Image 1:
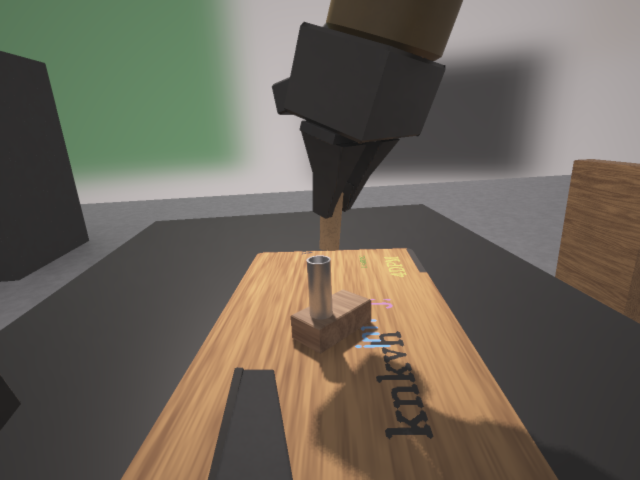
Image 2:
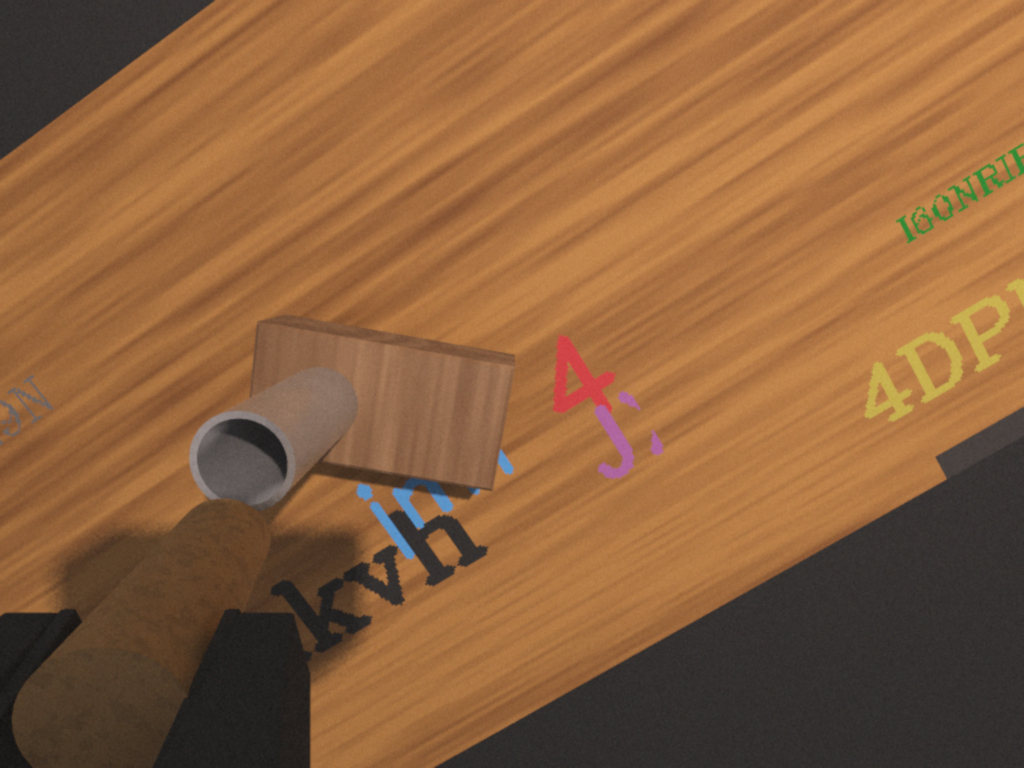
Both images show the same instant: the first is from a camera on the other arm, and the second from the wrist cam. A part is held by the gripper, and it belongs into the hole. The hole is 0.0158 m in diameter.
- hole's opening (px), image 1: (318, 259)
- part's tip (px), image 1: (329, 248)
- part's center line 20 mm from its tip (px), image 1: (330, 221)
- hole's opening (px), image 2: (242, 462)
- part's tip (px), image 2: (224, 540)
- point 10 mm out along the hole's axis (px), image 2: (216, 482)
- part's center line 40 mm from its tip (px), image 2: (110, 711)
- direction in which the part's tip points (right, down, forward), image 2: [-0.15, -0.19, 0.97]
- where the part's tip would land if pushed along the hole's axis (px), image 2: (249, 515)
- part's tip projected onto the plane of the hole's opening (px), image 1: (329, 261)
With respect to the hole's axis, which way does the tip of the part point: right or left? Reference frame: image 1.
left
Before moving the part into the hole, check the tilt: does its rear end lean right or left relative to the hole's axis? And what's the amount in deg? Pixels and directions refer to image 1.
right, 5°
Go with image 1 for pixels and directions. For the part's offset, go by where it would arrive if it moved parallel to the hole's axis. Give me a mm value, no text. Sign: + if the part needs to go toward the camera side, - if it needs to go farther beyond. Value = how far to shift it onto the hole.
-5.3
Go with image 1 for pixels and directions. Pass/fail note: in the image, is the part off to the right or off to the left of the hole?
Off to the right
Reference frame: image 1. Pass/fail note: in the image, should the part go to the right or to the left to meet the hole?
To the left
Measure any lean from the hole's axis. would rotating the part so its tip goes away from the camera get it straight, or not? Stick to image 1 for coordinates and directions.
yes
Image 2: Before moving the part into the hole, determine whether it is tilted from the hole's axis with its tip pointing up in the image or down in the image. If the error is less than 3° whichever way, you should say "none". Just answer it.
none
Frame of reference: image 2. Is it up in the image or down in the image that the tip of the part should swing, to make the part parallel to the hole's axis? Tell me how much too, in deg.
0°
